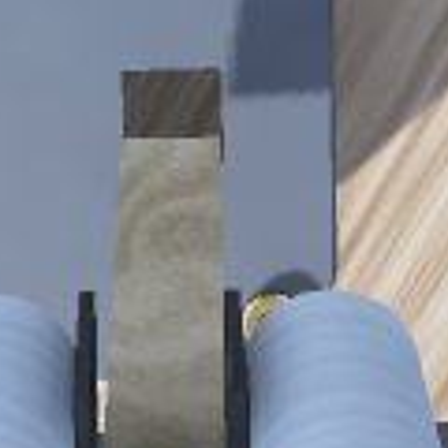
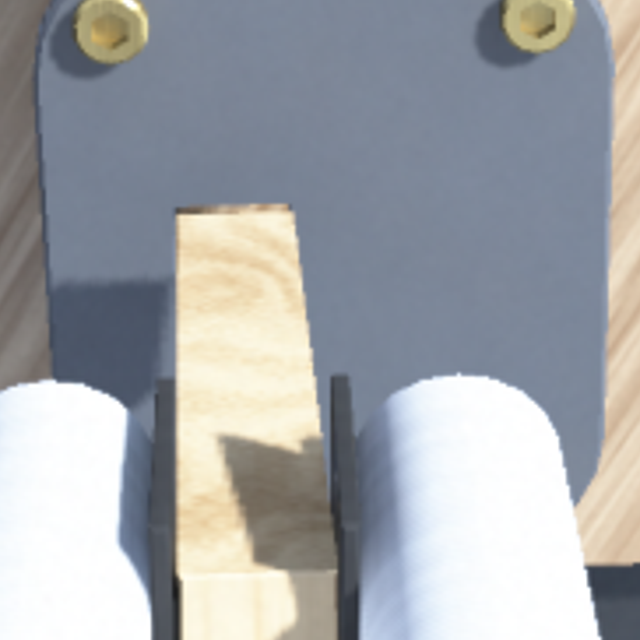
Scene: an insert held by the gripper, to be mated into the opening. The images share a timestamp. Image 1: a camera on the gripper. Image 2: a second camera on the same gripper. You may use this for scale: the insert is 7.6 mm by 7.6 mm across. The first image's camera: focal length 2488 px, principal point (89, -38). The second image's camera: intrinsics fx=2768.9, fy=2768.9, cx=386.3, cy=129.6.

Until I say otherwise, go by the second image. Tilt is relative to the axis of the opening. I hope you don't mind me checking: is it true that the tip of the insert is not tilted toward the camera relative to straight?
Yes
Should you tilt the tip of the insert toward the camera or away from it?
toward
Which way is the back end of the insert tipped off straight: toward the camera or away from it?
The back end is tipped toward the camera.
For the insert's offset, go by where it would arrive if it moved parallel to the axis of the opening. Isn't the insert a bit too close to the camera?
Yes
